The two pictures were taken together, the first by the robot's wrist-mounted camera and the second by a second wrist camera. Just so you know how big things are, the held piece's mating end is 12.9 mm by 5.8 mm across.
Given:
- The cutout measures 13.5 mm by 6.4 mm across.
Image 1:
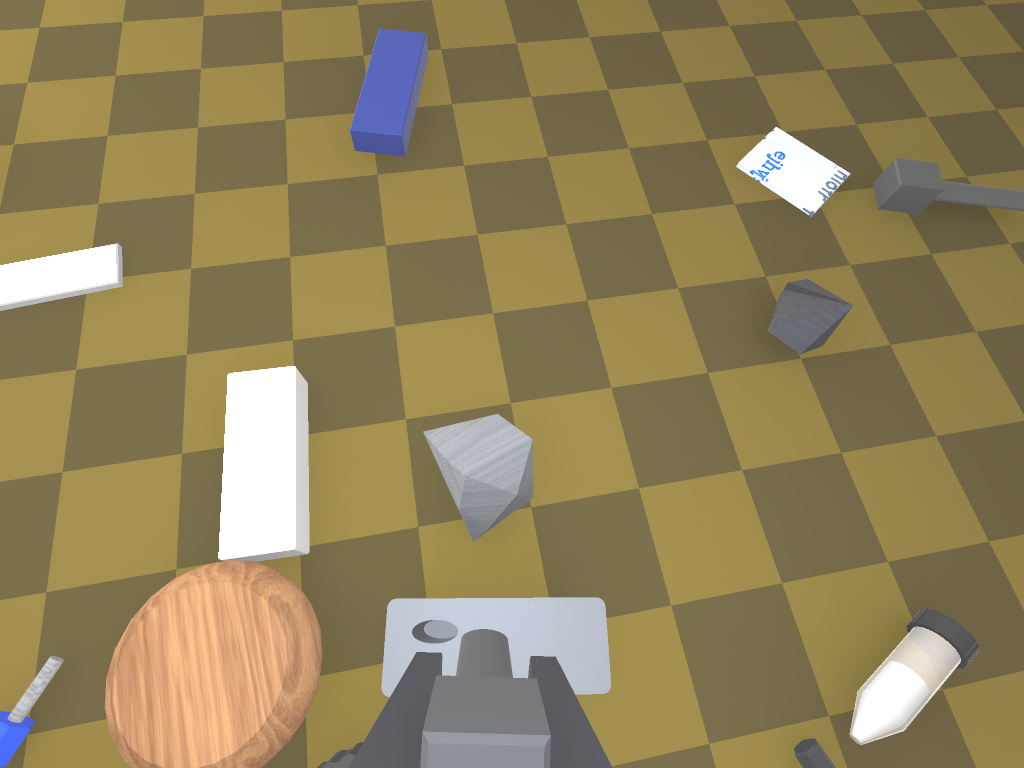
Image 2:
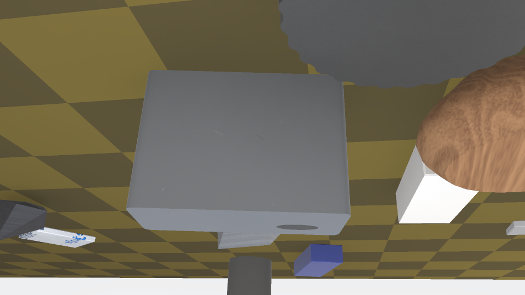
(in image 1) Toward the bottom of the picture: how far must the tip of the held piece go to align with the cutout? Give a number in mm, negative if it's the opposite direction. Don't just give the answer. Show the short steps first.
Leading end at (484, 640), cutout at (435, 631)
Gap along the axis ≈ 11.2 mm
Pushed straight in, it lands at (484, 638)
Its miss has a component of 7.0 px toward the bottom of the picture
Scale that way ≈ 3.75 px/mm
Offset = 7.0 / 3.75 = 1.9 mm
=> -1.9
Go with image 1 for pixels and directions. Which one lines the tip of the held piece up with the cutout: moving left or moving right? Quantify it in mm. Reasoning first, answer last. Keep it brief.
Leading end at (484, 640), cutout at (435, 631)
Gap along the axis ≈ 11.2 mm
Pushed straight in, it lands at (484, 638)
Its miss has a component of 49.6 px right
Scale that way ≈ 3.42 px/mm
Offset = 49.6 / 3.42 = 14.5 mm
=> Left, 14.5 mm
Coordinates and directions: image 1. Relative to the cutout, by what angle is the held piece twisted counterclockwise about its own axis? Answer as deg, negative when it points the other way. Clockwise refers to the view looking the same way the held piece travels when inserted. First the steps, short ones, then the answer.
Across its leading end, its midline runs from (461, 639) to (507, 640)
Matched to the cutout, that would run from (461, 640) to (507, 639)
So it's rolled about 2° clockwise
=> -2
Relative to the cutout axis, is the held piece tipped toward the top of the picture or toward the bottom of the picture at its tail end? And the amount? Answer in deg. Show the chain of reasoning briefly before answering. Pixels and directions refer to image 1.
Leading end at (484, 640)
50 mm back along its center line: (484, 722)
If it were straight, that would be at (486, 651)
The difference has a component of 71.9 px toward the bottom of the picture
At about 6.11 px/mm, that's 71.9 / 6.11 = 11.8 mm
Its tail end leans asin(11.8 / 50) = 14° that way, so its leading end points toward the top of the picture
=> Down, 14°
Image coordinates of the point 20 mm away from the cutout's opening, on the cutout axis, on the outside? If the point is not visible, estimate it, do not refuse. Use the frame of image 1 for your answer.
(429, 633)
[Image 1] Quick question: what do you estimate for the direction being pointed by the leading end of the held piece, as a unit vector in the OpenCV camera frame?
[-0.04, 0.16, 0.99]
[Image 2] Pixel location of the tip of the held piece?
(250, 260)
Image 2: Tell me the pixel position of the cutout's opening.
(297, 227)
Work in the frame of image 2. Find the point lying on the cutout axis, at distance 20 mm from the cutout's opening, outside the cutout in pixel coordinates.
(297, 292)
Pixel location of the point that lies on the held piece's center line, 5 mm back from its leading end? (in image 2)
(249, 276)
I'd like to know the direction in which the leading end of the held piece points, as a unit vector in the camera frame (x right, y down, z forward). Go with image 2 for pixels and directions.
[0.02, -0.78, 0.62]
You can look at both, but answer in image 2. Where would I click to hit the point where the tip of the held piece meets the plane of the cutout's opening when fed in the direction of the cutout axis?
(251, 224)
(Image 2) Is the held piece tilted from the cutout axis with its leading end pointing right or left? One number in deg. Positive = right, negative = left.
-1
